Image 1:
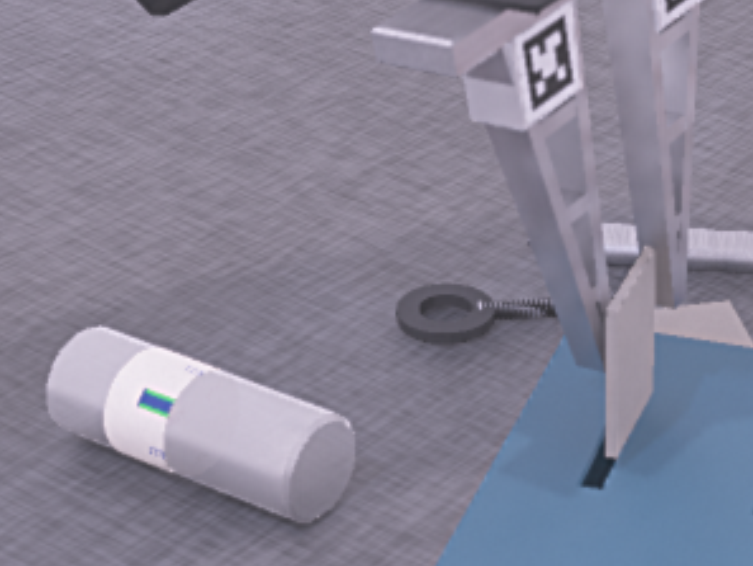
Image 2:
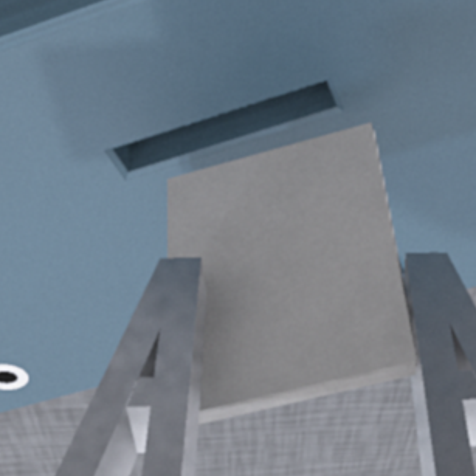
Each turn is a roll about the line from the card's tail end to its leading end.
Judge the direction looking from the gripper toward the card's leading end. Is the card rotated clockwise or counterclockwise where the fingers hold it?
Counterclockwise
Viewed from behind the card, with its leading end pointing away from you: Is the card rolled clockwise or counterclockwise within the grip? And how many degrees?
16° counterclockwise
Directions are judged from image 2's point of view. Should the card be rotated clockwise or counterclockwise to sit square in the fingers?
Clockwise
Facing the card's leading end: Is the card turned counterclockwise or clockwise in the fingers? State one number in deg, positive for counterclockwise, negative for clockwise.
-16
